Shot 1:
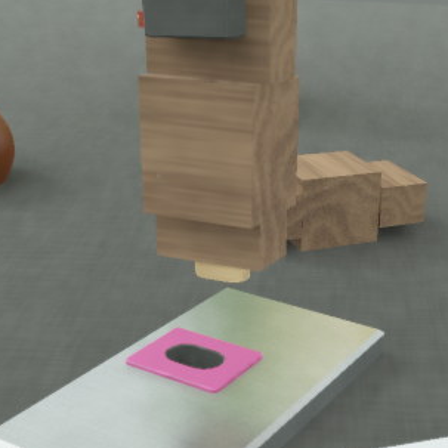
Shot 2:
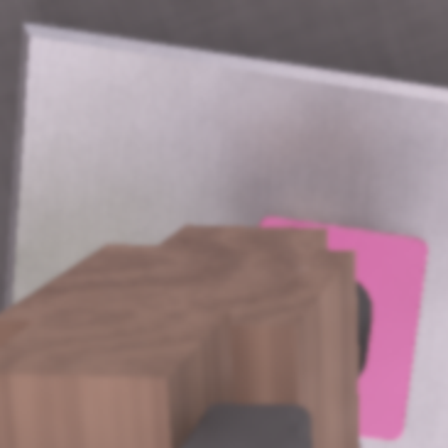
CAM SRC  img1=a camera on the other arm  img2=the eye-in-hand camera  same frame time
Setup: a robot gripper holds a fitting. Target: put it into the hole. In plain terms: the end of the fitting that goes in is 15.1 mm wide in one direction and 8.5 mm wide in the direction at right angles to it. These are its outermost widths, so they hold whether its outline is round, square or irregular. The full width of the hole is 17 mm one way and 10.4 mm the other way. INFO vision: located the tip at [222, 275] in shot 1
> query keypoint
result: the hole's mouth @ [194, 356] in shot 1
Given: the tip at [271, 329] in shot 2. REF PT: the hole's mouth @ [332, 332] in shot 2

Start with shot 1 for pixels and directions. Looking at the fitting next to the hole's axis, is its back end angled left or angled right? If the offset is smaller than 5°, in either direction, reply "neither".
neither
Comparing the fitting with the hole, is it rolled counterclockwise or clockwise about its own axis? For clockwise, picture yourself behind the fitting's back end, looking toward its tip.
Counterclockwise
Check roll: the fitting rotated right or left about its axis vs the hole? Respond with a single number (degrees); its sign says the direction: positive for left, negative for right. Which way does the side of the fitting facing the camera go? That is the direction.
-8
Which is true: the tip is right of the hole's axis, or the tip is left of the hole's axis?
Right
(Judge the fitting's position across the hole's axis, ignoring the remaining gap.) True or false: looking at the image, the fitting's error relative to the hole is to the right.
True
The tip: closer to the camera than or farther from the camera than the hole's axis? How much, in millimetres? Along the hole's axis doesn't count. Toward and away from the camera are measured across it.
Farther, 2 mm
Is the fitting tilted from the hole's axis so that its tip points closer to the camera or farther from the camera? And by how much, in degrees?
Closer, 6°
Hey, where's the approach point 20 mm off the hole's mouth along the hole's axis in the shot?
[192, 290]
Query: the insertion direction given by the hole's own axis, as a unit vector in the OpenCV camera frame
[-0.05, 0.87, 0.49]
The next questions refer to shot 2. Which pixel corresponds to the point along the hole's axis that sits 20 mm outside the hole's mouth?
[318, 369]
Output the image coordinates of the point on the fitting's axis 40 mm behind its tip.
[185, 433]
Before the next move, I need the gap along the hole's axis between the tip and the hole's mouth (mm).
23 mm
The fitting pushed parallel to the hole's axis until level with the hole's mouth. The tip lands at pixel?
[292, 289]
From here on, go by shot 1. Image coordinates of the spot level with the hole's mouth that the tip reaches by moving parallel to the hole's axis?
[224, 352]
